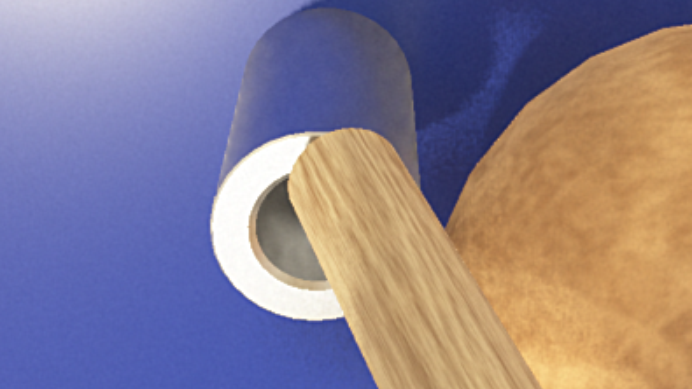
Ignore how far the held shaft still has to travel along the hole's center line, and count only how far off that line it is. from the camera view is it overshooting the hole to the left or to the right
to the right

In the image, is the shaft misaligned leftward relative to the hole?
No

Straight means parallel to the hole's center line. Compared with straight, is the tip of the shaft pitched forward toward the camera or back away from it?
The tip is pitched forward toward the camera.

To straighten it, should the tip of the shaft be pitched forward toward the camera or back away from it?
The tip should be pitched back away from the camera.

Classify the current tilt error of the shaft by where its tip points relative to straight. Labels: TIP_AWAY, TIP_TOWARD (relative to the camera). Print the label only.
TIP_TOWARD

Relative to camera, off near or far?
Near

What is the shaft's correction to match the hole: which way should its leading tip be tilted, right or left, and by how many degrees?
Right, 15.1 degrees

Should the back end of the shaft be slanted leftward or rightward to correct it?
It should be slanted leftward.
